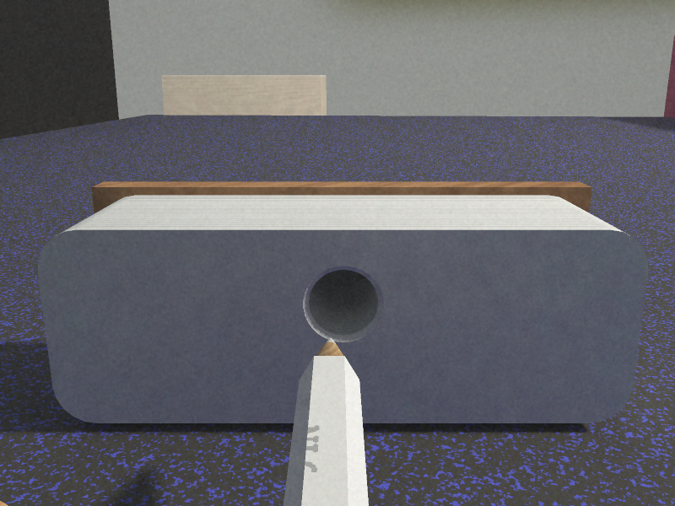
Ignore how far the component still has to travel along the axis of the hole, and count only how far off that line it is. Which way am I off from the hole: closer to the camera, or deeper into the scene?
Deeper into the scene.

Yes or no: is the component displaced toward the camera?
No

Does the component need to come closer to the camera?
Yes.

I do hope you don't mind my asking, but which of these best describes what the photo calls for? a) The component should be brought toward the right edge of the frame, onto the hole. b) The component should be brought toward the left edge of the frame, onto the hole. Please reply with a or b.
a

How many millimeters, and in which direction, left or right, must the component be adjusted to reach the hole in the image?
3 mm, right

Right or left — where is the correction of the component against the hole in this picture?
Right
